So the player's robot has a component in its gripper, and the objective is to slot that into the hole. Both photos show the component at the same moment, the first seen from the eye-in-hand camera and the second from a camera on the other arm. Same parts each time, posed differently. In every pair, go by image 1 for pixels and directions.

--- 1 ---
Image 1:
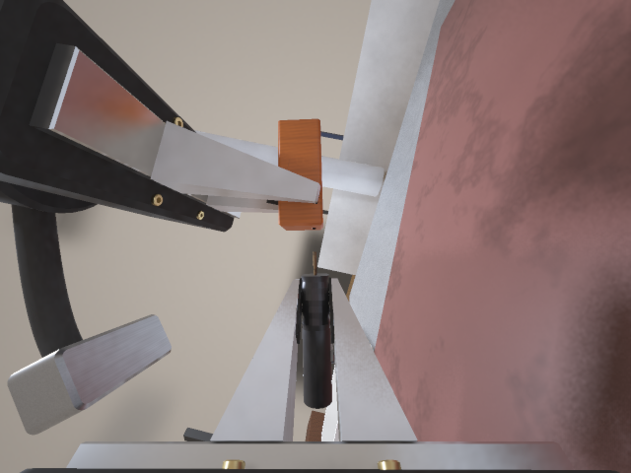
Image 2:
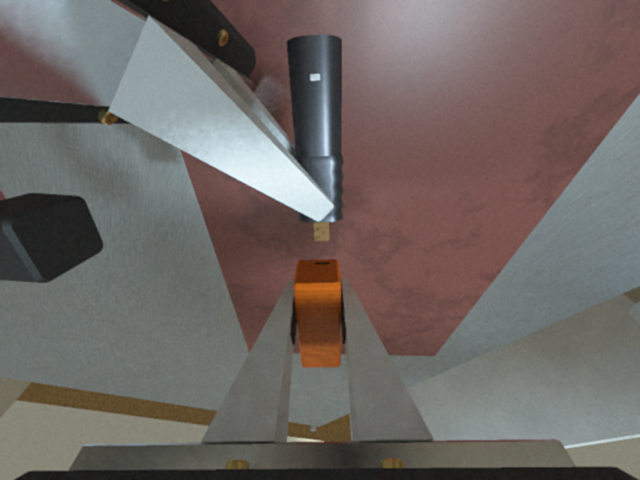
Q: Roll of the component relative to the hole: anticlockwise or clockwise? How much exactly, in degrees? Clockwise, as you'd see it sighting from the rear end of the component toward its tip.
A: 0°

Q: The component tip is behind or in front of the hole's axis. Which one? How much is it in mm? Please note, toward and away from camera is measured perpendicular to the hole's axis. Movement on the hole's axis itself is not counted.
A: 0.0 mm

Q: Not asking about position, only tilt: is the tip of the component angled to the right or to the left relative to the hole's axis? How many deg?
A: 0°

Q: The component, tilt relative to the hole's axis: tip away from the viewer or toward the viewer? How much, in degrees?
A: 0°

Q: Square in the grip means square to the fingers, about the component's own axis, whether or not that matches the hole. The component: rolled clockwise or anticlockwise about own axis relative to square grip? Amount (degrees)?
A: 0°
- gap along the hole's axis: 11.5 mm

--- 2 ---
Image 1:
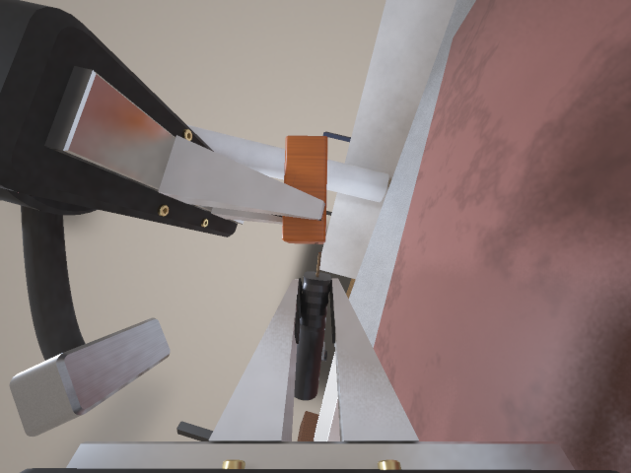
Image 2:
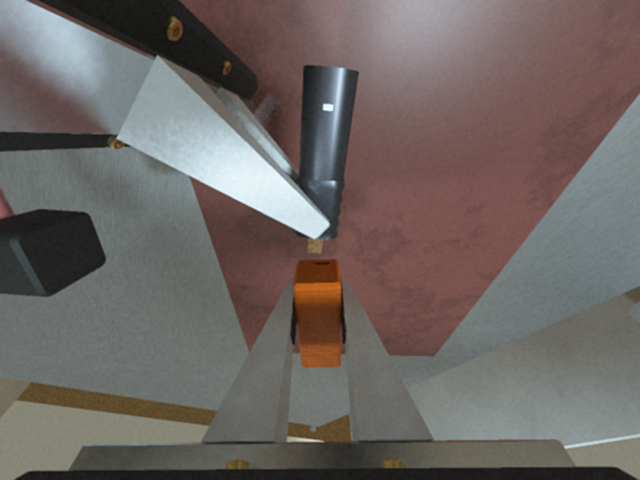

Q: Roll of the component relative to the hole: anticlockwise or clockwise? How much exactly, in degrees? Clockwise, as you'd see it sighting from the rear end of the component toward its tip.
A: 0°

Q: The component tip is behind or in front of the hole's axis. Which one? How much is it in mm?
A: in front, 3.6 mm

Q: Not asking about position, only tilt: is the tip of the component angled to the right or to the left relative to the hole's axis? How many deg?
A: right, 5°

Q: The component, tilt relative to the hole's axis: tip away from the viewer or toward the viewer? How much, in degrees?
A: toward, 7°

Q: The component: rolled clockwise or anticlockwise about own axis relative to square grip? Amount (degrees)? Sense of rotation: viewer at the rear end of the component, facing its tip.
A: anticlockwise, 1°
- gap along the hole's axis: 4.8 mm
